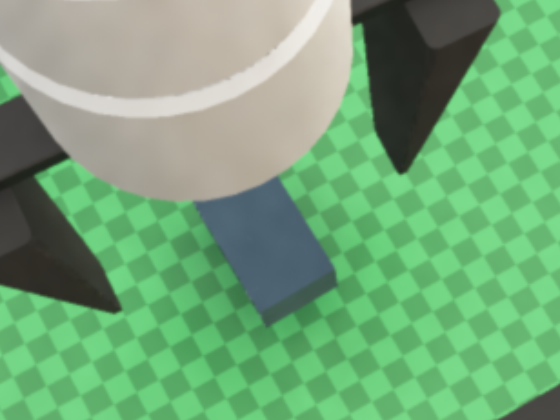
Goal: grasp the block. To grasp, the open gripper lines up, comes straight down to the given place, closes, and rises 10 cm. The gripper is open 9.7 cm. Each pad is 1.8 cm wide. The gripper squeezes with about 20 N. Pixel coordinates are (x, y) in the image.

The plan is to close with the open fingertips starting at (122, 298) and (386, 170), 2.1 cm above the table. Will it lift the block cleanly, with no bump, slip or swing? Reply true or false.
true
